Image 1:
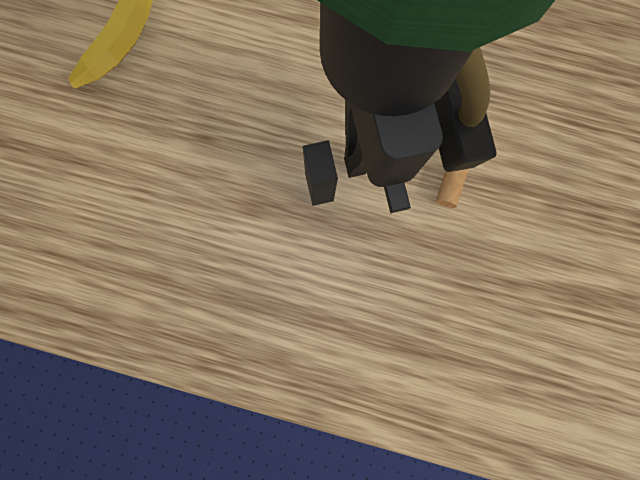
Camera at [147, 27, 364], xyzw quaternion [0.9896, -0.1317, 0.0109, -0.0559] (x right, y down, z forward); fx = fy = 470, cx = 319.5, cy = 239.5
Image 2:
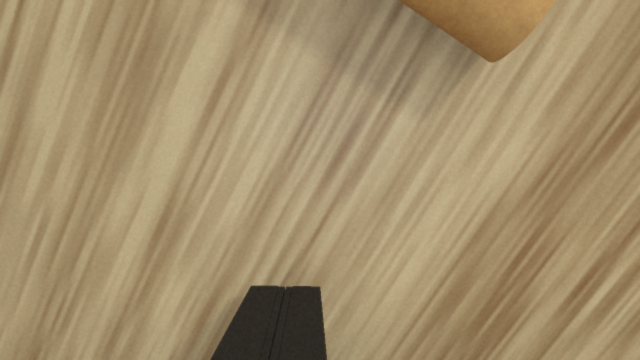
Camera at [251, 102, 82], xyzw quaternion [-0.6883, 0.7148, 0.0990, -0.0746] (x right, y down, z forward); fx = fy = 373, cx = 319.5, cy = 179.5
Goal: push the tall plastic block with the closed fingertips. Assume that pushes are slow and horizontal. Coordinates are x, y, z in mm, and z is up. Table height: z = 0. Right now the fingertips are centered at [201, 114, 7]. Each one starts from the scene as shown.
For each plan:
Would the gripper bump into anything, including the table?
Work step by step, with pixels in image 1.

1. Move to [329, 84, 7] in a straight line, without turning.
Path of the gripper's tip: [354, 166] to [522, 161]
Height above the table: 7 mm to 7 mm
After 62 mm, a finger hits the rod at [445, 171].
Answer: Yes

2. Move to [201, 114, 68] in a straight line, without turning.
Path of the gripper's tip: [354, 166] to [362, 141]
Height above the table: 7 mm to 68 mm
Nothing is in the way.
Answer: No
